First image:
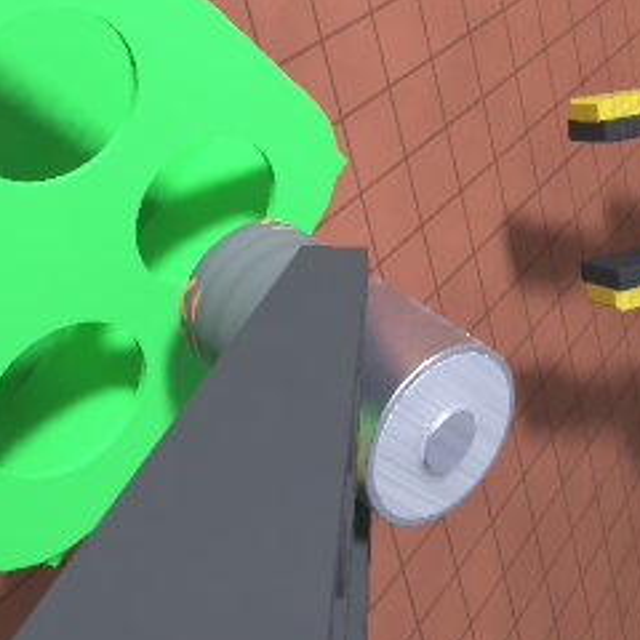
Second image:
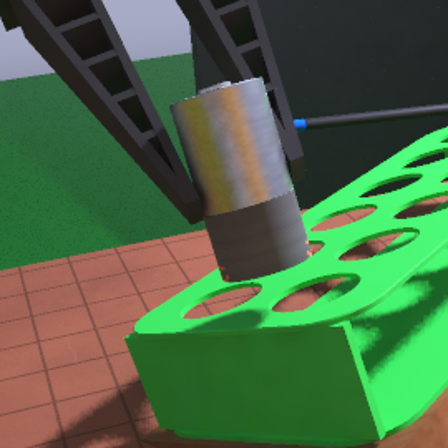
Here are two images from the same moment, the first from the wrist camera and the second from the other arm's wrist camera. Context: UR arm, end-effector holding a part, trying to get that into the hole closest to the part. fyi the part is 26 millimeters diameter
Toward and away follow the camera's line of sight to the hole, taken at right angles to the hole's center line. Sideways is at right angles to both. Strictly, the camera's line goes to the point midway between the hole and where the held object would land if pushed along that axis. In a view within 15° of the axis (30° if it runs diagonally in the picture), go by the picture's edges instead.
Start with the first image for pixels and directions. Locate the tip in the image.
[251, 292]
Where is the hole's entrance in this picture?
[209, 212]
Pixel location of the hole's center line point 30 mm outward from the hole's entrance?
[318, 283]
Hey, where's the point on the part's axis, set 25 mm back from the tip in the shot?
[338, 356]
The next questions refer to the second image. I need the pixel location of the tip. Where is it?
[267, 267]
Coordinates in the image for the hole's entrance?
[314, 291]
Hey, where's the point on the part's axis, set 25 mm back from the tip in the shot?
[241, 181]
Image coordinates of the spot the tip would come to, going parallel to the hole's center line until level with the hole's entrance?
[280, 305]
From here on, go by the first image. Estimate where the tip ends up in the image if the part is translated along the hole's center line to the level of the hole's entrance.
[213, 265]
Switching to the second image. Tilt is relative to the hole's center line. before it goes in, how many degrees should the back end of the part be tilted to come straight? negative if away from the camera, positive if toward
+4°
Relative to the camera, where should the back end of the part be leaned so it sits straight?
Toward the camera
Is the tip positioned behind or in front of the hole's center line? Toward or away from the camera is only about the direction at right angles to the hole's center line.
in front
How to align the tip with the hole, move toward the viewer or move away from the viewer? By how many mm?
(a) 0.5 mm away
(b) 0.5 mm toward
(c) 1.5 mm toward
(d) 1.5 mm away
d
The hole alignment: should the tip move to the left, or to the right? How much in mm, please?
right, 10.3 mm
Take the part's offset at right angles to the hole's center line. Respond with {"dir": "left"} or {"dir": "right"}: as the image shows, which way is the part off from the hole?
{"dir": "left"}
